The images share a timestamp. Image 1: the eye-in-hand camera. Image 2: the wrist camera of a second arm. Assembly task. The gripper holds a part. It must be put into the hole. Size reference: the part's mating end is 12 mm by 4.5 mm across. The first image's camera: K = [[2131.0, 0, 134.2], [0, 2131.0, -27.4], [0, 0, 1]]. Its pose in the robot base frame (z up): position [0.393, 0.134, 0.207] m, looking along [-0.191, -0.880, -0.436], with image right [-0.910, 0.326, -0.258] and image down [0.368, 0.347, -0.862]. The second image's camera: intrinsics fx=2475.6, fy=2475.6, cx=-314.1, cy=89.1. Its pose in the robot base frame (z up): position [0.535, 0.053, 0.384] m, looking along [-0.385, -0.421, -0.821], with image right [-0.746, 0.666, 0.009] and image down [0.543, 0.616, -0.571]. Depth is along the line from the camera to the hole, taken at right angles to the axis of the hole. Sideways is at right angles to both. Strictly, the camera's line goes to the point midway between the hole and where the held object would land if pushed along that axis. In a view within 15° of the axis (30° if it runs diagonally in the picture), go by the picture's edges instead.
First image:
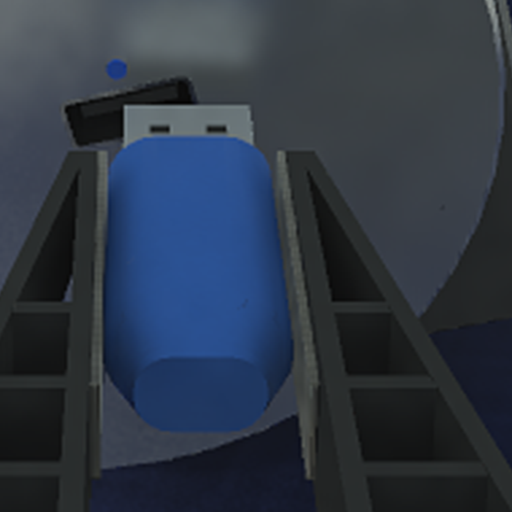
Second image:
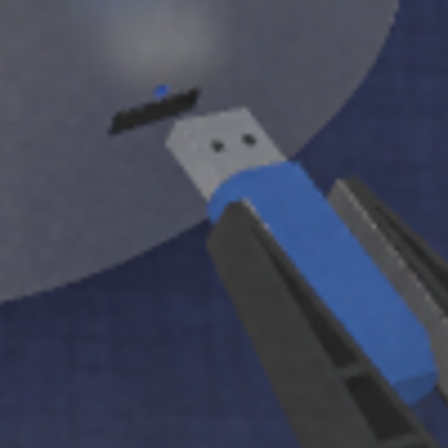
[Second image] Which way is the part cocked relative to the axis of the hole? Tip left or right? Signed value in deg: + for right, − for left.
-6
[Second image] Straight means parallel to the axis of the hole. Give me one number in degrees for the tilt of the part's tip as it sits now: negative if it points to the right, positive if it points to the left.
+6°
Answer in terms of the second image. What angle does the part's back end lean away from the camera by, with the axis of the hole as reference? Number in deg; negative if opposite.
-4
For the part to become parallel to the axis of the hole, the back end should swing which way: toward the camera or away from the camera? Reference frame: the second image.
Away
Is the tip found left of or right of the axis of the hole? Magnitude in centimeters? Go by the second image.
Right, 0.51 cm
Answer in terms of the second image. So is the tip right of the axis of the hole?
Yes
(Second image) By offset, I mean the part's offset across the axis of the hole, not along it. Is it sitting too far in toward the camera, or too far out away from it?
Too far out away from it
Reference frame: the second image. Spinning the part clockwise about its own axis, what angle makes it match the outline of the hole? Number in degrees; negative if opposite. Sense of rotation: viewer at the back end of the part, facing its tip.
-15
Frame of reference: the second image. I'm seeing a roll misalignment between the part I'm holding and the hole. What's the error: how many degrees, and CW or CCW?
15° CW
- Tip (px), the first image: x=186, y=124
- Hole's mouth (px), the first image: x=130, y=113
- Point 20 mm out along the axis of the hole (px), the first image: x=122, y=229
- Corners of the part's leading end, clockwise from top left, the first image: x=123, y=103, x=249, y=103, x=248, y=146, x=123, y=146
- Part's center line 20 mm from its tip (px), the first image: x=191, y=222
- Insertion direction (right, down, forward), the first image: [0.03, -0.46, 0.89]
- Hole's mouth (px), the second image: x=154, y=111
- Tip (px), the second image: x=205, y=124
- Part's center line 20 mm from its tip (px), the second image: x=285, y=231
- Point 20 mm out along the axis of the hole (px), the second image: x=220, y=229
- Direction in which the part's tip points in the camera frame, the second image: [-0.40, -0.70, 0.60]
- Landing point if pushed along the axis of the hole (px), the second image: x=191, y=100
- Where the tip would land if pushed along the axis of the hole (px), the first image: x=187, y=101
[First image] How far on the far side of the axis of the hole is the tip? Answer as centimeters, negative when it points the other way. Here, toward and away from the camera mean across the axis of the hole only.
-0.17
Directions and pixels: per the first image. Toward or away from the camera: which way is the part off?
Toward the camera
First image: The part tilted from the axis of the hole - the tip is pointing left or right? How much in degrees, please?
Left, 2°
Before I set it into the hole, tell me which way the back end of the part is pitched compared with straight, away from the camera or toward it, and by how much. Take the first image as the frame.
Toward the camera by 6°
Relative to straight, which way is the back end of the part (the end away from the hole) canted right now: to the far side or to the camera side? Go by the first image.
Camera side
